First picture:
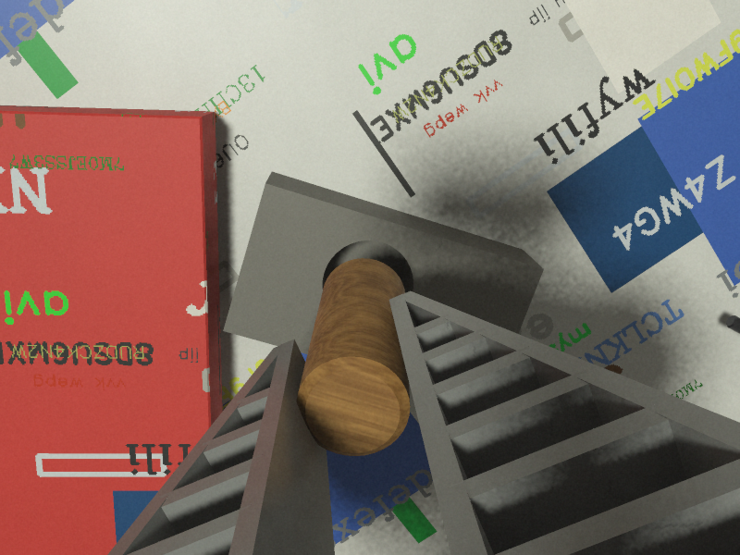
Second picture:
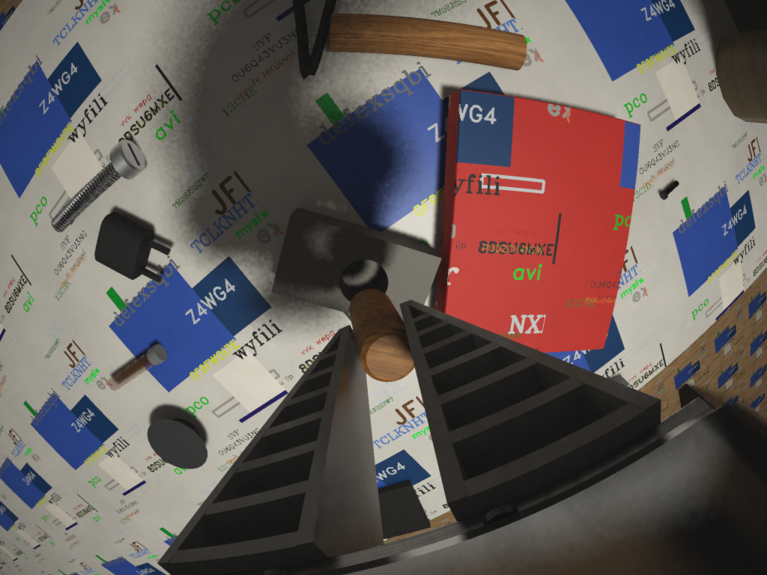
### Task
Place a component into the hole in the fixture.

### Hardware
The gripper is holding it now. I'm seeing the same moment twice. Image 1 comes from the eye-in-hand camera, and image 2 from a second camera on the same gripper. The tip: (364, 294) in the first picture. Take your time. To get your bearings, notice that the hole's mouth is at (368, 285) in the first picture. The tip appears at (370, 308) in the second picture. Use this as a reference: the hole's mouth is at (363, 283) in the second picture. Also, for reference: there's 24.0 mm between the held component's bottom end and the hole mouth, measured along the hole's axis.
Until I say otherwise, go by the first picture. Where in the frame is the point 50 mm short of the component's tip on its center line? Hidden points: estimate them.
(354, 396)

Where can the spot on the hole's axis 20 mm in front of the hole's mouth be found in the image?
(372, 307)

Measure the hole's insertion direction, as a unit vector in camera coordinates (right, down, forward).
[-0.06, -0.27, 0.96]

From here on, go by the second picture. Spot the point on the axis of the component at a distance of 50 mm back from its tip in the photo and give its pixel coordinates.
(387, 351)

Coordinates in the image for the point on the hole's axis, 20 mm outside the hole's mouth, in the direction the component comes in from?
(365, 296)

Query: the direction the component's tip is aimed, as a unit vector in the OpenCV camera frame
[-0.17, -0.26, 0.95]

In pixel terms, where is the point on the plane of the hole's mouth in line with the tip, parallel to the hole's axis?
(368, 291)

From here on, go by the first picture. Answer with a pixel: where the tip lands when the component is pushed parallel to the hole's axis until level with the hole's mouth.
(359, 269)

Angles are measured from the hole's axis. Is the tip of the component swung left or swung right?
It's swung right.

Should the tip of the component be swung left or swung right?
It should be swung left.

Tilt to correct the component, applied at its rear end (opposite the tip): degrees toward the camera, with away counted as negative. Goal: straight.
4°

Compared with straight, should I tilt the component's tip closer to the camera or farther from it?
Farther from the camera.

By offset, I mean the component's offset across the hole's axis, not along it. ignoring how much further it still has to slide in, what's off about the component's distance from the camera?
it's too close

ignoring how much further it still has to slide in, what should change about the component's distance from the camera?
make it farther

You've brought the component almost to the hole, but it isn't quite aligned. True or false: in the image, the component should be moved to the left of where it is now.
False

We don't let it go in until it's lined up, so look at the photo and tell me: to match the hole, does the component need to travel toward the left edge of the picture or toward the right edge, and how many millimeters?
Toward the right edge, 1.5 mm
